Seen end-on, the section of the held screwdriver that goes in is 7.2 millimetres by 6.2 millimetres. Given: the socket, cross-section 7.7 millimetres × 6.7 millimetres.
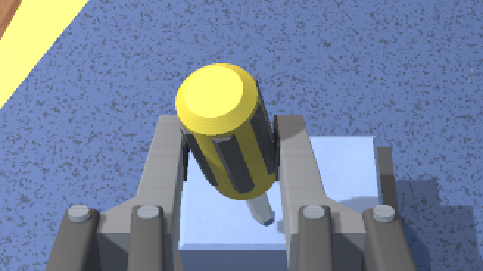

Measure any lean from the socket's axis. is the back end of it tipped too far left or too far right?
left

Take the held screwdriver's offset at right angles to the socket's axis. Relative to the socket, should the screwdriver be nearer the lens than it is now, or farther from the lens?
Farther

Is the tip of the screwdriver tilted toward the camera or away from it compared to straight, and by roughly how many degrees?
Away from the camera, 1.5°

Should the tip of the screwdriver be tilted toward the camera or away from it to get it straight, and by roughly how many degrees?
Toward the camera, 1.5°

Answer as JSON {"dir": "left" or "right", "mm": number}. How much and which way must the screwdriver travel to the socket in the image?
{"dir": "right", "mm": 1.3}
